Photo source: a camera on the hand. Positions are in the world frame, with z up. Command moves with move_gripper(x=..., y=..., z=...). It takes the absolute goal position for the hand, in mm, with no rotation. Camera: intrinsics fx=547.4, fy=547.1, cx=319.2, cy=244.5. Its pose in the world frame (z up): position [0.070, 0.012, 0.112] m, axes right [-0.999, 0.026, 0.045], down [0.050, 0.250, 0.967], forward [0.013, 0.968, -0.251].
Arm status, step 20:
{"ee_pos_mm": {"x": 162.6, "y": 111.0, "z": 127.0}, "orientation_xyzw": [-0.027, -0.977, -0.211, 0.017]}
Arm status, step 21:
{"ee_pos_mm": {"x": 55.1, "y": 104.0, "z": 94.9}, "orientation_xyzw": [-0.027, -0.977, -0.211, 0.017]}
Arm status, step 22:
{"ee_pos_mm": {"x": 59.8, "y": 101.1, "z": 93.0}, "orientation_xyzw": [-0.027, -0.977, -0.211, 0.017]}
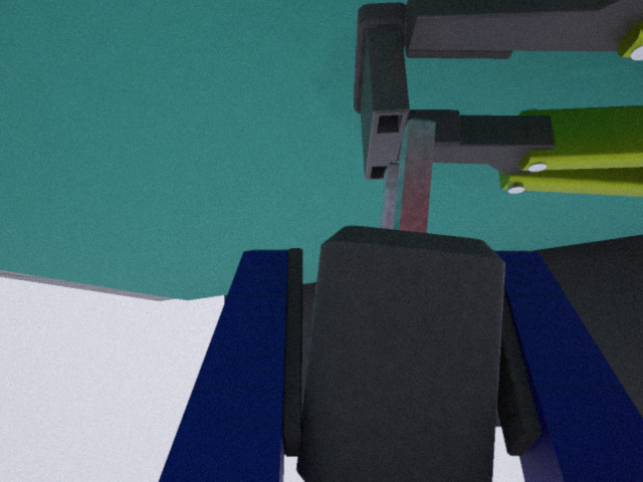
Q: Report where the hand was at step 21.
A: {"x": 55.1, "y": 104.0, "z": 94.9}
